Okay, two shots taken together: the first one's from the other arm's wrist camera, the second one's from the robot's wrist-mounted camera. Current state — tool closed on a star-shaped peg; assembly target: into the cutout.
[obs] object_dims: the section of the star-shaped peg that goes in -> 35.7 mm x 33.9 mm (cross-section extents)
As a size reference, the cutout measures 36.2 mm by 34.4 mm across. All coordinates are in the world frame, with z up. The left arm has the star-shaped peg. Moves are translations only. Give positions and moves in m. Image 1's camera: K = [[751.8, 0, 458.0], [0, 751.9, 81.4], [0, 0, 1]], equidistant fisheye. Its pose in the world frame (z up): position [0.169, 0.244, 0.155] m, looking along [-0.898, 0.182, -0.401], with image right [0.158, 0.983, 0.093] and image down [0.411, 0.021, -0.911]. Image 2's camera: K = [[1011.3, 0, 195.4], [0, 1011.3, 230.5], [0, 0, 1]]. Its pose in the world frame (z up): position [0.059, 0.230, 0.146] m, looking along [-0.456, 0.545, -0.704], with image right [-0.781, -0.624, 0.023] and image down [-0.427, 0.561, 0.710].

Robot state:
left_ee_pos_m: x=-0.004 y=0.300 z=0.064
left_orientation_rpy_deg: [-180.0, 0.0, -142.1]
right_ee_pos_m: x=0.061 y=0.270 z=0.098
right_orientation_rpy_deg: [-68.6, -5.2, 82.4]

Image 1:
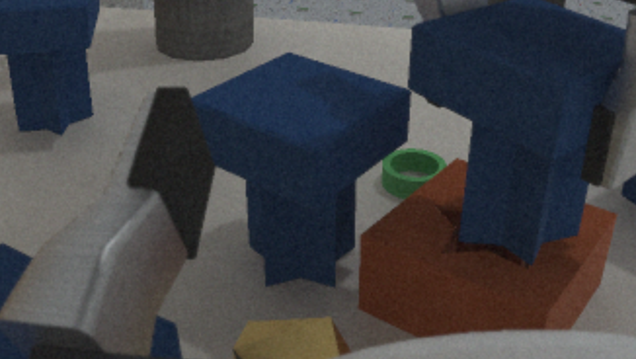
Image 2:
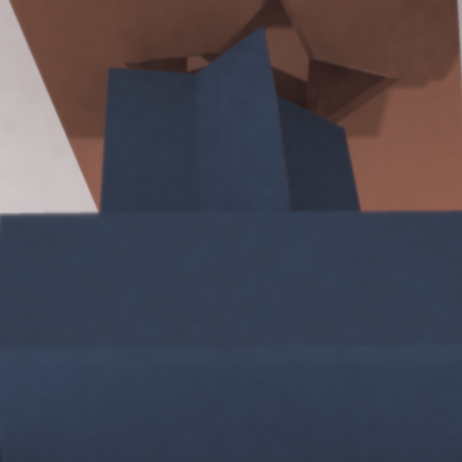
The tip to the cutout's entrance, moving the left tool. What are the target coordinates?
x=-0.008 y=0.295 z=0.062

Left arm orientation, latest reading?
[-180.0, 0.0, -142.1]

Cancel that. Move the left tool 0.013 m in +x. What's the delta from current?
x=0.013 y=0.000 z=0.000
